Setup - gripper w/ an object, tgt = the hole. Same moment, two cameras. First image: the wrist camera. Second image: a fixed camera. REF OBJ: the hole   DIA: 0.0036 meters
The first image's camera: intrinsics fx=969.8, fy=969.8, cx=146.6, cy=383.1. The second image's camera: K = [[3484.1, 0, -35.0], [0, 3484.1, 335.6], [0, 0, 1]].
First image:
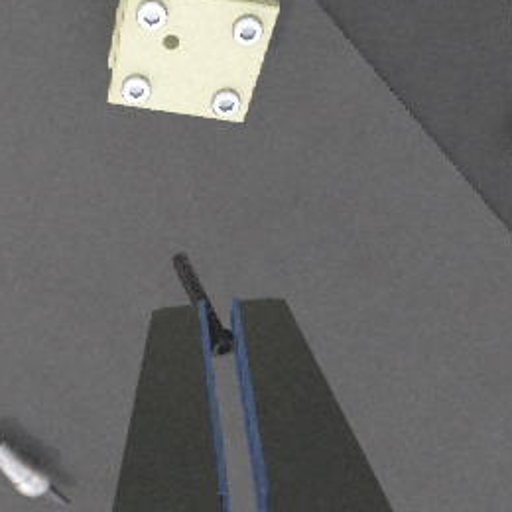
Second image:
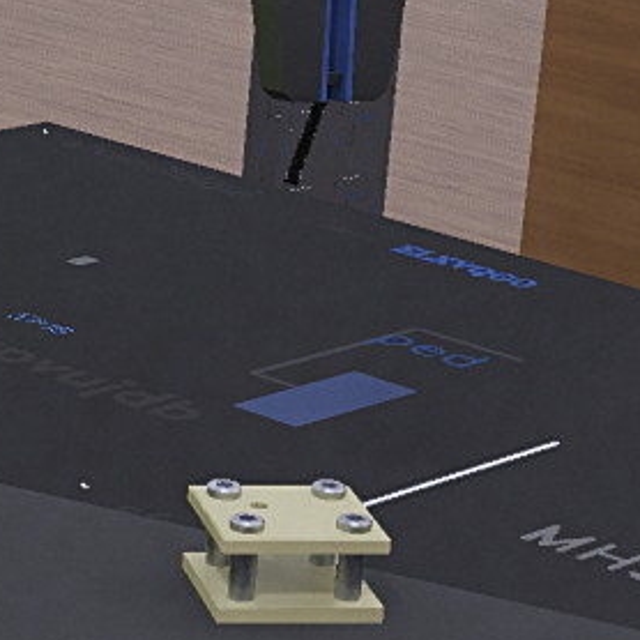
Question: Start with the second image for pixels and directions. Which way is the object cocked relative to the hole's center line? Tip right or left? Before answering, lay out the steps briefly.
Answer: Tip at (290,184)
20 mm back along its center line: (328,80)
If it were straight, that would be at (299,76)
The difference has a component of 28.6 px right
At about 5.59 px/mm, that's 28.6 / 5.59 = 5.1 mm
Its tail end leans asin(5.1 / 20) = 15° that way, so its tip points left
So: Left
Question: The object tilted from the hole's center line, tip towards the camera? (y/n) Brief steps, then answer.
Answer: If it were straight, the object would be seen about 76° from end-on
It's seen about 85° from end-on
Its tail end leans 85 - 76 = 9° away from the camera, so its tip points towards the camera
So: Yes
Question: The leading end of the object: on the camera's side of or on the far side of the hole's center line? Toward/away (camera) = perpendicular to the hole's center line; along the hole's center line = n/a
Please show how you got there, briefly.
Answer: The second image: tip at (290,184), hole at (259,505)
The first image: tip at (179,258), hole at (171,42)
Let g be the gap along the axis, d the offset away from the second image's camera, and s the offset to the right in the second image
s ≈ 0.4 mm
In the second image it looks 58.3 mm out along the axis: 0.94 g + 0.33 d = 58.3
In the first image it looks 35.4 mm out along the axis: 0.54 g - 0.73 d + 0.42 s = 35.4
Solving: g = 62.7 mm, d = -1.9 mm
So: Camera's side
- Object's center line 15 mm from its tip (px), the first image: (209,319)
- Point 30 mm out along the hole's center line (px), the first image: (176,131)
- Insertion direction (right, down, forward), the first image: [-0.02, -0.79, 0.62]
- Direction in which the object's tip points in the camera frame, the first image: [-0.31, -0.74, 0.60]
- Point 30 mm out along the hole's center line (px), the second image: (272,352)
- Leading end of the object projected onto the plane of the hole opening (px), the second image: (260,509)
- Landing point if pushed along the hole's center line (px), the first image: (168,50)
